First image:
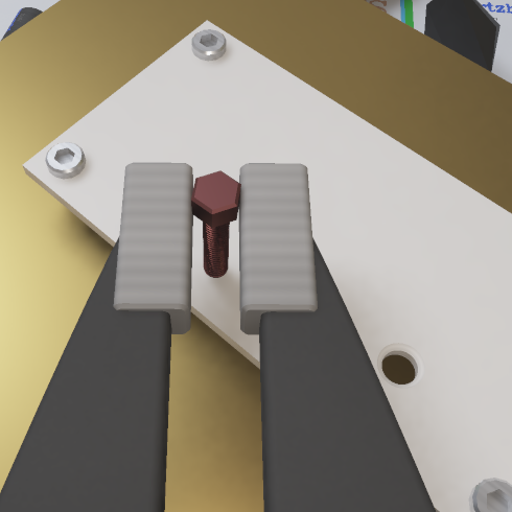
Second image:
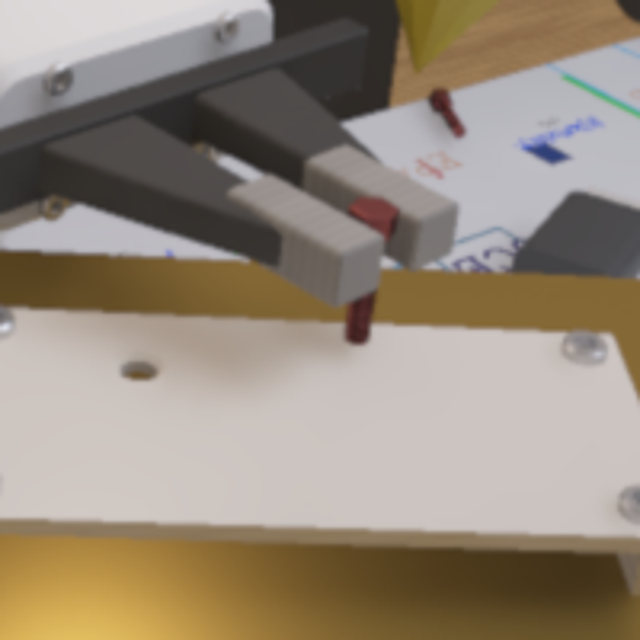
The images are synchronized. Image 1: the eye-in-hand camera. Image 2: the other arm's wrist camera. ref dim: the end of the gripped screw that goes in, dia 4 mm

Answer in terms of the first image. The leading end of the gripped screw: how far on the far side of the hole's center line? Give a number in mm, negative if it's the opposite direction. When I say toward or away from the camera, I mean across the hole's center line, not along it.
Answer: 6.9
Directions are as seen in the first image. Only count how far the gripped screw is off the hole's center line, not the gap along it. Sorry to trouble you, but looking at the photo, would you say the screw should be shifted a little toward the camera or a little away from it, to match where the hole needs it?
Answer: toward
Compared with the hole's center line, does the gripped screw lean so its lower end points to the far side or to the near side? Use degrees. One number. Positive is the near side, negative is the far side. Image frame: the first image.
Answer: 0
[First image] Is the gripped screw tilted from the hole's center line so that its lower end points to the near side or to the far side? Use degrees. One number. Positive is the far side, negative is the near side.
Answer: 0
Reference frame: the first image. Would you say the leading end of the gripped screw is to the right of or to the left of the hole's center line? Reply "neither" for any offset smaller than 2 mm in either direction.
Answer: left
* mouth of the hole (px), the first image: [401, 365]
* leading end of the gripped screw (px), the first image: [215, 267]
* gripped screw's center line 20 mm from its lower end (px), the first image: [216, 197]
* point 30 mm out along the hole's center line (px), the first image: [458, 271]
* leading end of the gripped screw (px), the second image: [356, 338]
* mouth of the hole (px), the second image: [139, 366]
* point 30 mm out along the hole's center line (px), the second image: [152, 175]
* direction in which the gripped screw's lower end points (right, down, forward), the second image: [-0.11, 0.86, 0.51]
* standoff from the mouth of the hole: 1.7 mm
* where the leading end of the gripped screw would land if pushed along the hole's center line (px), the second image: [355, 349]
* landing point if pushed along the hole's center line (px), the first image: [215, 272]
